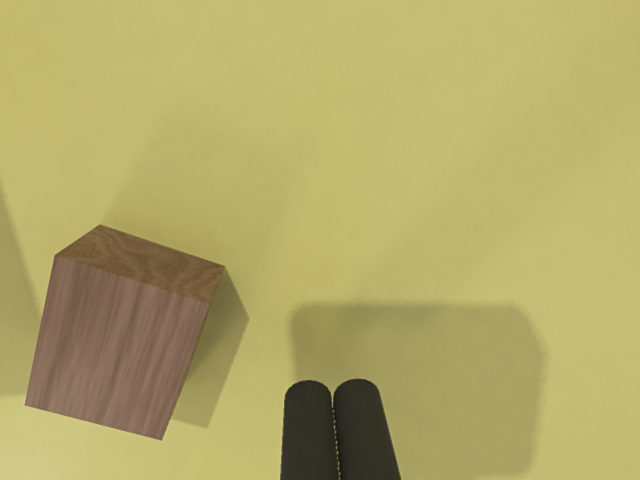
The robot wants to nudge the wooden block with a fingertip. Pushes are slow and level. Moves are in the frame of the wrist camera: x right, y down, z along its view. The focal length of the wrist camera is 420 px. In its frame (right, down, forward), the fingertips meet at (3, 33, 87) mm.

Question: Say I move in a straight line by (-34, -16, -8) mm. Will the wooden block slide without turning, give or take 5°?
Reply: No.

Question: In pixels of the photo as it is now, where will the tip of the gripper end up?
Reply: (150, 328)

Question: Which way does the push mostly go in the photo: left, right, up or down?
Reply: left

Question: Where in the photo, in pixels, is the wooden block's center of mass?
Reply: (130, 331)
